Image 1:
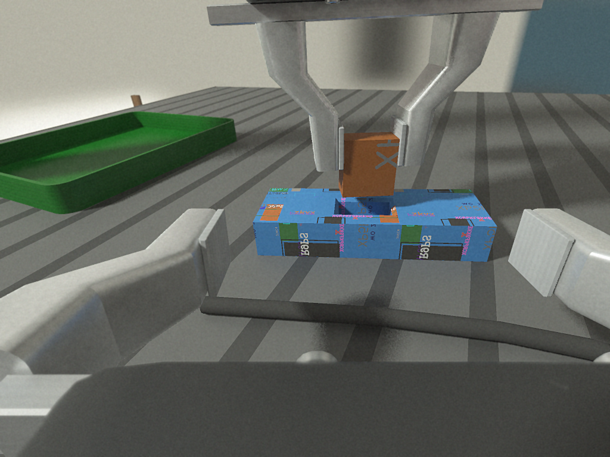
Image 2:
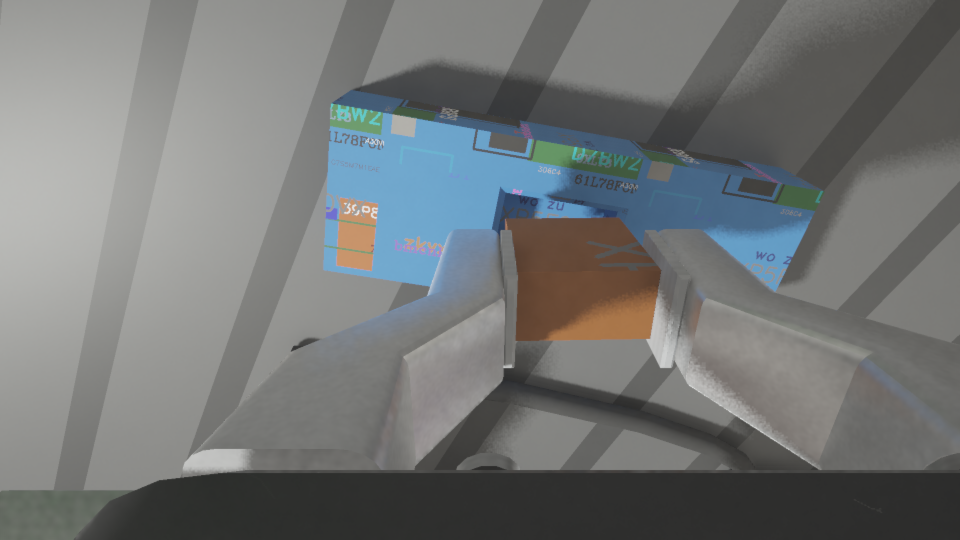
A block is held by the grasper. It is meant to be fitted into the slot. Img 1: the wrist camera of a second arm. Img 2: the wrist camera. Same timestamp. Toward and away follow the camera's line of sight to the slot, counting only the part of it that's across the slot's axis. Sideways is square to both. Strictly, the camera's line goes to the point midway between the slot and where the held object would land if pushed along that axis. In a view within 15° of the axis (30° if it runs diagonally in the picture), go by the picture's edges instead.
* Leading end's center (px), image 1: (365, 191)
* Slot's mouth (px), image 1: (364, 205)
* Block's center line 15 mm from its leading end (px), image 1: (367, 160)
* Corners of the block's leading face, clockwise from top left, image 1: (338, 186), (385, 185), (393, 195), (342, 197)
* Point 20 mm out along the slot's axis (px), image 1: (366, 166)
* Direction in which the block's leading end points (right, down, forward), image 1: [0.01, 0.87, 0.50]
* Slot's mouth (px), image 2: (555, 236)
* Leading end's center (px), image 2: (560, 247)
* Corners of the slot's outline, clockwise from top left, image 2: (506, 194), (619, 214), (600, 274), (493, 257)
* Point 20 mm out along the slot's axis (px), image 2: (568, 277)
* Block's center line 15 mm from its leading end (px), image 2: (573, 278)
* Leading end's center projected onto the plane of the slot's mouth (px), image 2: (555, 233)
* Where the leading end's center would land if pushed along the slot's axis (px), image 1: (364, 205)
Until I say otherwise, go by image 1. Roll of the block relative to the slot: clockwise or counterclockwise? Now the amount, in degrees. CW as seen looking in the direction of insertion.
Counterclockwise, 10 deg
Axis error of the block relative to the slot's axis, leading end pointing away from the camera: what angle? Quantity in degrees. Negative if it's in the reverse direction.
-2
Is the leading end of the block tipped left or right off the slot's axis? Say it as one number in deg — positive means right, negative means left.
-1
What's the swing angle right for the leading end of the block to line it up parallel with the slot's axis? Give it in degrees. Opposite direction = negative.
1
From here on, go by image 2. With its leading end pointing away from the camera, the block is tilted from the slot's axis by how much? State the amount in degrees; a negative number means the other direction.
1
